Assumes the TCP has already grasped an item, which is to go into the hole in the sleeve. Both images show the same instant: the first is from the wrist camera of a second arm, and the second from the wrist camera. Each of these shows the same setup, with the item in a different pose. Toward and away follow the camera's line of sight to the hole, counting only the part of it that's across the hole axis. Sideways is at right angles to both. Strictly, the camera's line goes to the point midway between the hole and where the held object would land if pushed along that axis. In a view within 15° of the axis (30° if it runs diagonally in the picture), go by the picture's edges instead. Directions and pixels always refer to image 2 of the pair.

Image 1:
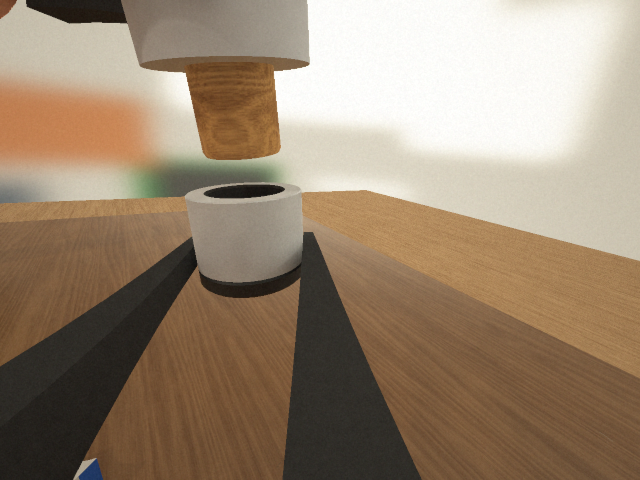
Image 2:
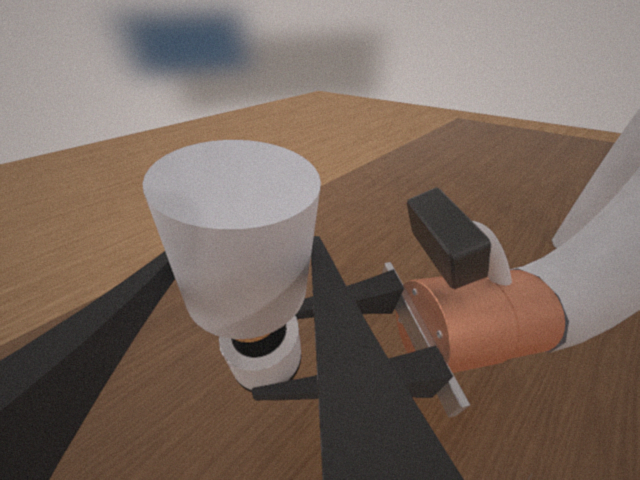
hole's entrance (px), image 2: (259, 330)
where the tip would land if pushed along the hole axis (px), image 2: (255, 330)
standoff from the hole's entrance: 14.4 mm

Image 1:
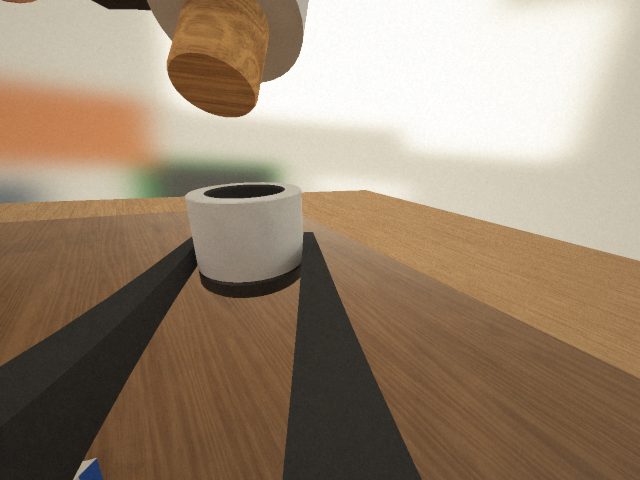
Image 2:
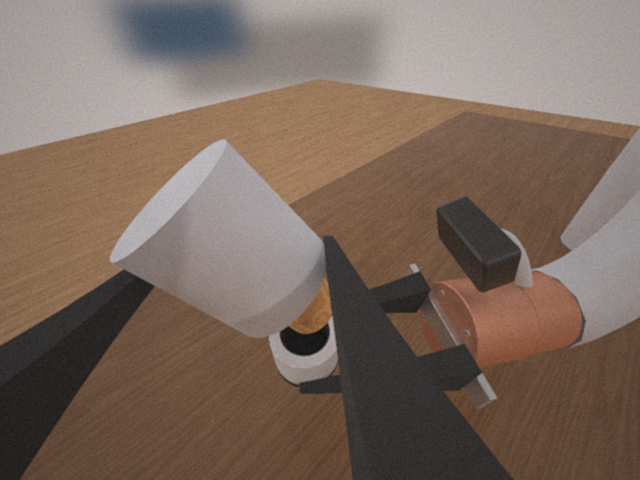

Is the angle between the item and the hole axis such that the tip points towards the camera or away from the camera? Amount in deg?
towards, 4 degrees
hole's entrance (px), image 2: (304, 331)
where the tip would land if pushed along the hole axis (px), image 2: (314, 337)
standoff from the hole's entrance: 35.4 mm

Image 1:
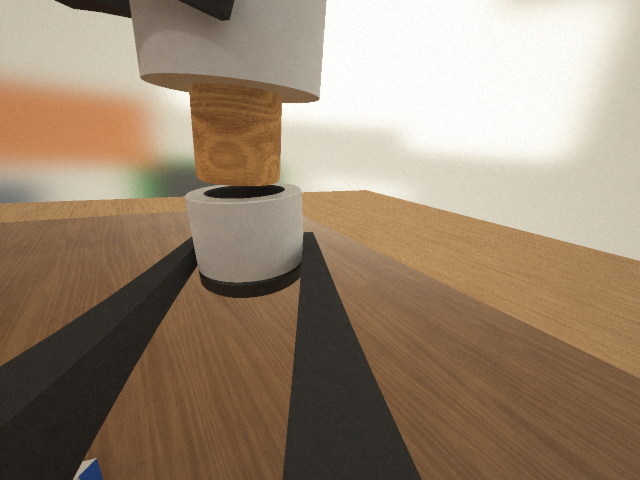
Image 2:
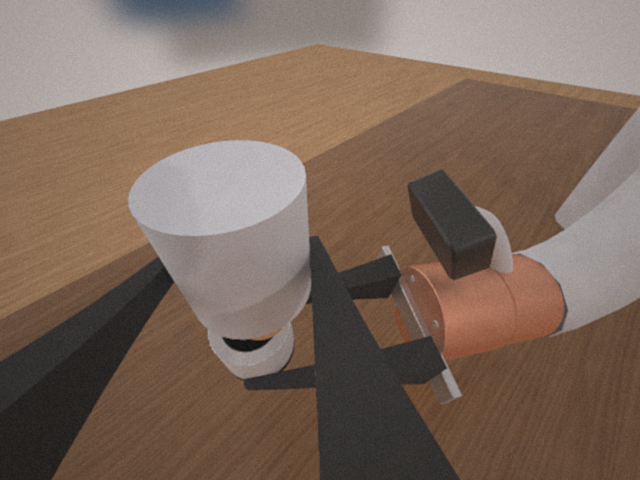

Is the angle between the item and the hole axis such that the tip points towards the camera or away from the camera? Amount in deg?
towards, 5 degrees
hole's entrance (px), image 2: (249, 323)
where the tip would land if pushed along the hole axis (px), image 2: (264, 319)
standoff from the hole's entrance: 5.7 mm
